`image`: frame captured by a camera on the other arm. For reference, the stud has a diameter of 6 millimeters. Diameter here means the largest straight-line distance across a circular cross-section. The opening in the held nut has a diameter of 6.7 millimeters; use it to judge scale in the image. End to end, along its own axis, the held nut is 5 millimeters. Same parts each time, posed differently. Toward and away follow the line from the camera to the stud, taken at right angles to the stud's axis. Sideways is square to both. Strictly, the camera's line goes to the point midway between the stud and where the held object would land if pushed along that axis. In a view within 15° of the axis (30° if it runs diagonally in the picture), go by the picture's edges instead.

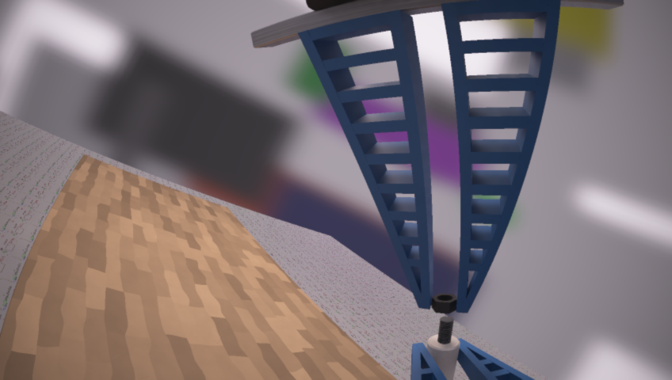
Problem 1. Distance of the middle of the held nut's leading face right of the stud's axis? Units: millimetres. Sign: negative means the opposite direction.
-1.7
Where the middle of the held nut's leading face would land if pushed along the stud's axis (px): [443, 317]

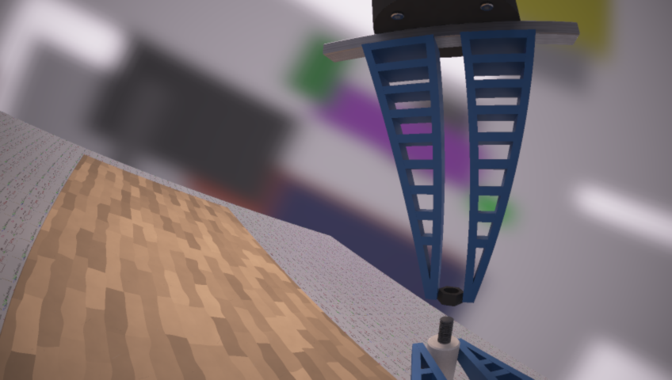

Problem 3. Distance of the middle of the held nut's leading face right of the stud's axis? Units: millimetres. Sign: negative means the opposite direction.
0.3
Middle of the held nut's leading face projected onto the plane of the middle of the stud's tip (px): [448, 314]

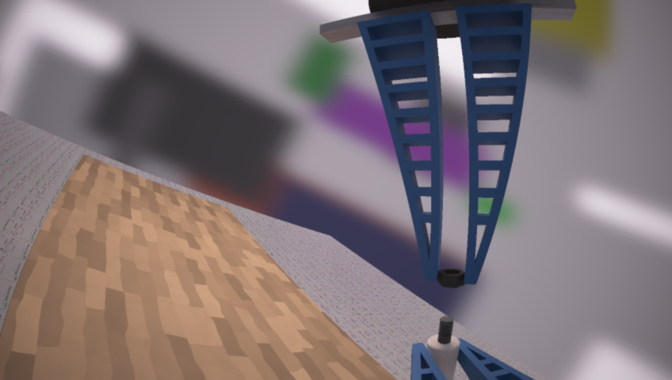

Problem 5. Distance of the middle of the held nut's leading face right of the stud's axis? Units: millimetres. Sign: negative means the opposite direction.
0.0
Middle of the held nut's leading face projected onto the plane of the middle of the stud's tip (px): [447, 318]

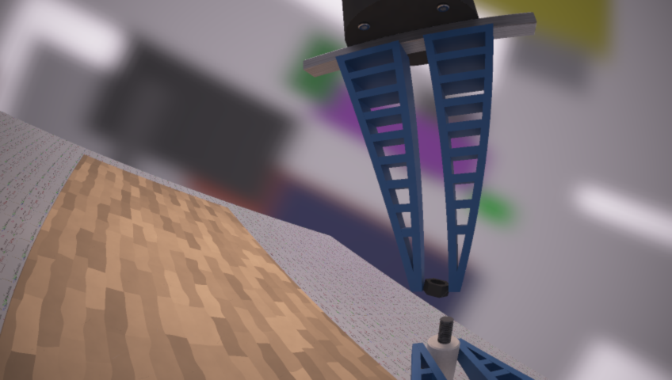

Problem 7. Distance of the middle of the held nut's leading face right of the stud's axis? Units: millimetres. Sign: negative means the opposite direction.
-6.2
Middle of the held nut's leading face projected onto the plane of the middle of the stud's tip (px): [433, 314]

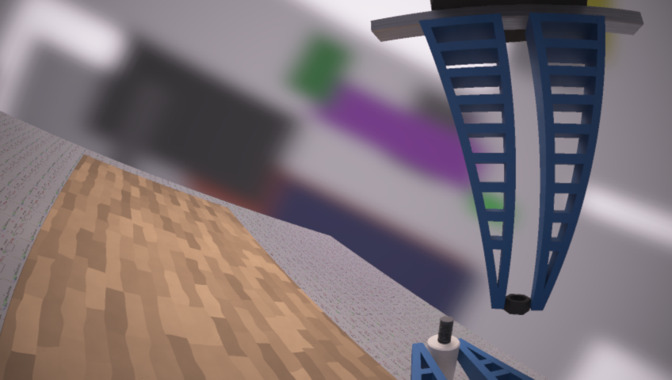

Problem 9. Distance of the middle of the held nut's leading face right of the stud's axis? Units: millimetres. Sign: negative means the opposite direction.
27.4
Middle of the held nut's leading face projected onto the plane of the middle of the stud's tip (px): [512, 328]

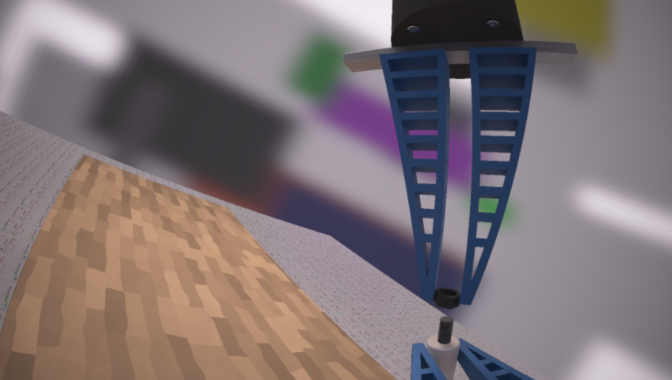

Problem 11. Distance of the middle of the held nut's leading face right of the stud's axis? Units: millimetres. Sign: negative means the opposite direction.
-1.3
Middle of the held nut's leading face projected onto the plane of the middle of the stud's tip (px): [444, 317]

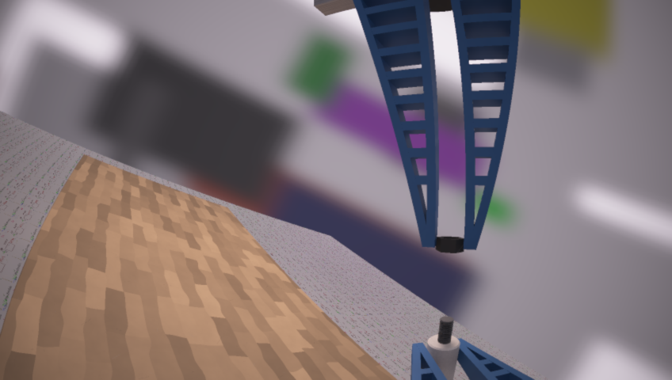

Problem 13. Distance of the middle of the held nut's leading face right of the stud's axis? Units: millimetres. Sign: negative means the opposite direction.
-1.5
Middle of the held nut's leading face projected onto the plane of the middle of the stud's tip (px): [442, 322]

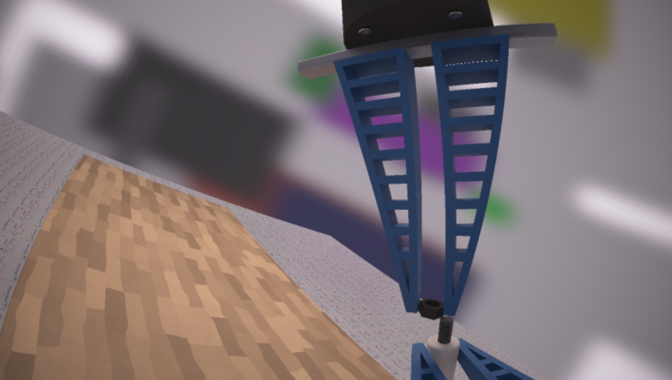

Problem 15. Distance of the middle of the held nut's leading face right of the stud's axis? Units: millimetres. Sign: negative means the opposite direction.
-7.3
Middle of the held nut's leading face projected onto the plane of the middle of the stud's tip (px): [430, 316]
